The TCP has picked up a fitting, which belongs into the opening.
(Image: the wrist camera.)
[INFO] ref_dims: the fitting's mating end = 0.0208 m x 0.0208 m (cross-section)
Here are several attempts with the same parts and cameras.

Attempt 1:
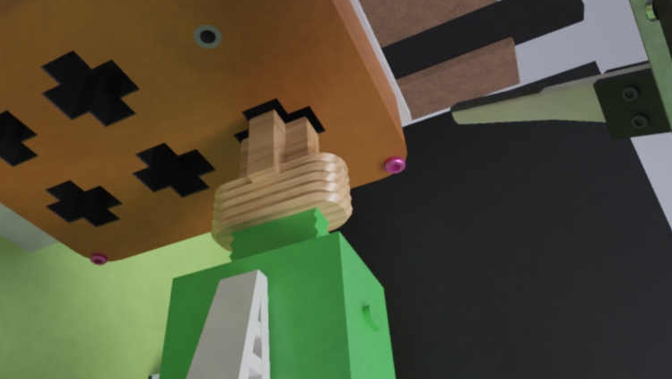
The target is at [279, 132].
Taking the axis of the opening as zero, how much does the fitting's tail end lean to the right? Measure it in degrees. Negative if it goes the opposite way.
0.0

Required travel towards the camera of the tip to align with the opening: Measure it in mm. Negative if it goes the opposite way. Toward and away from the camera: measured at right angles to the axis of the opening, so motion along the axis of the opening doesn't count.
0.0

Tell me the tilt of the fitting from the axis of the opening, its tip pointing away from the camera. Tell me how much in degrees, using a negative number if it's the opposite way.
0.0

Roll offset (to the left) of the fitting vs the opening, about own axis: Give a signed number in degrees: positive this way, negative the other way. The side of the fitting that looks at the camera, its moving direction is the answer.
0.0
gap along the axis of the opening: 1.4 mm

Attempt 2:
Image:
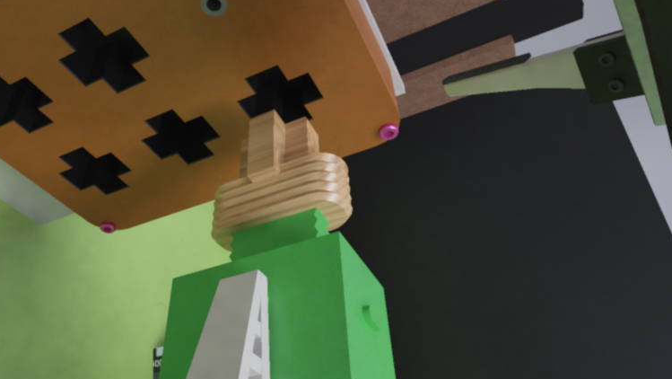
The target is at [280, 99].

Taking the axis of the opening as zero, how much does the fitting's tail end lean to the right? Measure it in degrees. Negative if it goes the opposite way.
0.1

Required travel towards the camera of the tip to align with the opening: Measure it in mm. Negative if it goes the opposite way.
-1.1

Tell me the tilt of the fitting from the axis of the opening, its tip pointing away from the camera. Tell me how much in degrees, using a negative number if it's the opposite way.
0.0

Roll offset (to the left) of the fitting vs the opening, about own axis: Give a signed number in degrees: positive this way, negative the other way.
0.0
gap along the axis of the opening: 16.7 mm

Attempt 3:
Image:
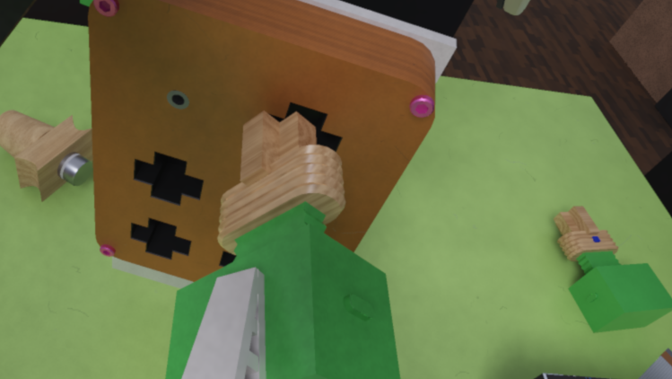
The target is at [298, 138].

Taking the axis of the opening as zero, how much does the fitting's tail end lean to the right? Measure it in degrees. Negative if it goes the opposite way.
11.8

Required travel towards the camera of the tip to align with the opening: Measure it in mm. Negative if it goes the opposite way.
-4.0

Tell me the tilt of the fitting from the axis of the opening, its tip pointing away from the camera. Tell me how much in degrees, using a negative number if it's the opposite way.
-1.8

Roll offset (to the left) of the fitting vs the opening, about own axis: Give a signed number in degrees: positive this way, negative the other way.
-34.2
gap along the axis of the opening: 5.5 mm

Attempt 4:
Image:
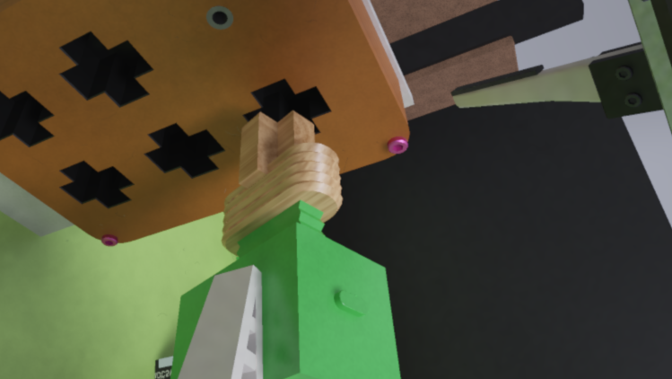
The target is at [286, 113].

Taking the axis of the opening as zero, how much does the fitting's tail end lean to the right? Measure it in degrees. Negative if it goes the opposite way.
0.0

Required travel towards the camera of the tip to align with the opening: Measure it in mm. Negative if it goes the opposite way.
-1.1

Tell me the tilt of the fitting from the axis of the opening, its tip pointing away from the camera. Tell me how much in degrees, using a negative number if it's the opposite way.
0.0

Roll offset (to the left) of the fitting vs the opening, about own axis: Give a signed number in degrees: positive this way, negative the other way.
21.0
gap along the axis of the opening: 10.3 mm

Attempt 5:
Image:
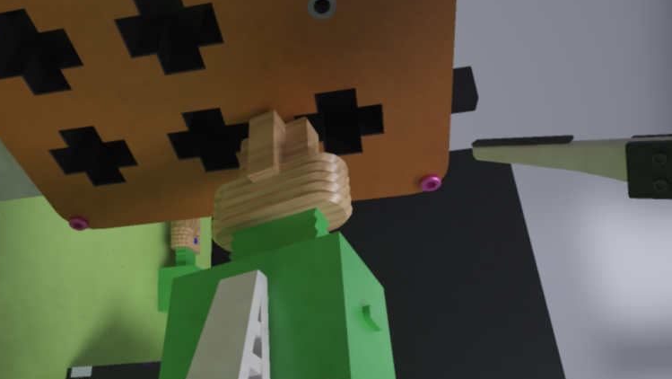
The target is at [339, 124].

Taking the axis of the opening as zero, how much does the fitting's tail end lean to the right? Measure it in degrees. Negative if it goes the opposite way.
0.6

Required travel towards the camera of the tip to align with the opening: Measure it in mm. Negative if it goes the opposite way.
2.8

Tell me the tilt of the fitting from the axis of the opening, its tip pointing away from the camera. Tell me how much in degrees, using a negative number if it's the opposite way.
-3.3

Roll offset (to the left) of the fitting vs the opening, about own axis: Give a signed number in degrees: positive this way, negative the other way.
16.7
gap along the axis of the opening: 0.8 mm

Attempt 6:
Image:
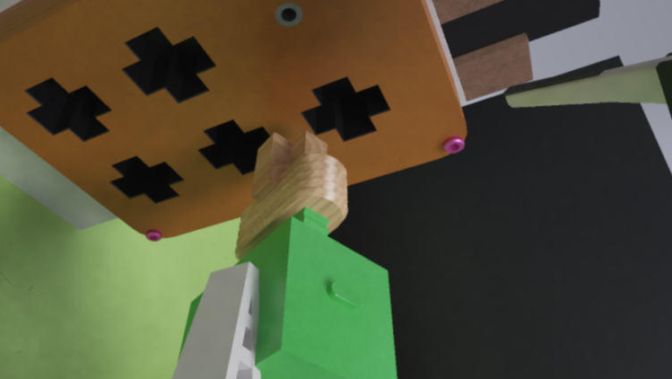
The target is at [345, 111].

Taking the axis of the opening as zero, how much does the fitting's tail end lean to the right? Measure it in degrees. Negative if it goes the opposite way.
-2.5

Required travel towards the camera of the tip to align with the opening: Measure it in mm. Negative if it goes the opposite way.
6.8

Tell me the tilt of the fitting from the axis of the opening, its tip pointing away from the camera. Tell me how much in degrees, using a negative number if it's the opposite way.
8.2

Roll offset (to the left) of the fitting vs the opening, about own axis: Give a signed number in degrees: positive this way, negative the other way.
26.2
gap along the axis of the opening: 11.0 mm

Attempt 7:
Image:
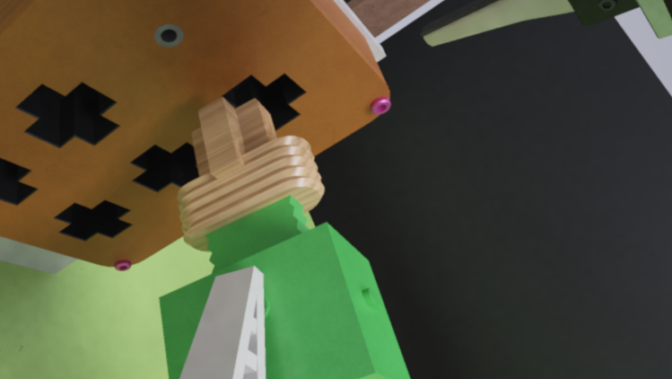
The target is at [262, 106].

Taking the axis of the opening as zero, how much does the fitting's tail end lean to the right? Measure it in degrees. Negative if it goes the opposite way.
0.8

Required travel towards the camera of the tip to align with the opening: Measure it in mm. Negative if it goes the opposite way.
-5.3

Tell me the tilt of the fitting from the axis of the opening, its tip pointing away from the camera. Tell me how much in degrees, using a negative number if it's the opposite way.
-1.3

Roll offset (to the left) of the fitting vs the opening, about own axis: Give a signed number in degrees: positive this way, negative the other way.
-9.2
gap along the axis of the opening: 7.5 mm

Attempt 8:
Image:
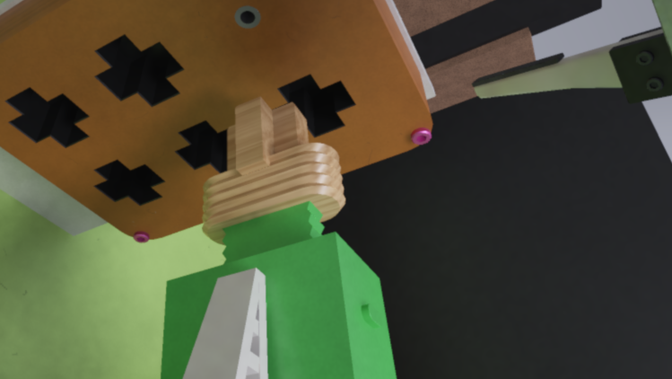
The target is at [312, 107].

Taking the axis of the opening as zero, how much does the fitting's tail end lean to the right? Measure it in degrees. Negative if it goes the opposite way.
3.0

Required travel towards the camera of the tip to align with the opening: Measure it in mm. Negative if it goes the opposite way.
-9.7

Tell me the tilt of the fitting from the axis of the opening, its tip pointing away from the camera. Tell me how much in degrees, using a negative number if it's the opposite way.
-5.2

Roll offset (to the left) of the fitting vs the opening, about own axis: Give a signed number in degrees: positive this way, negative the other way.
-2.3
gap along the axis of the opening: 15.7 mm
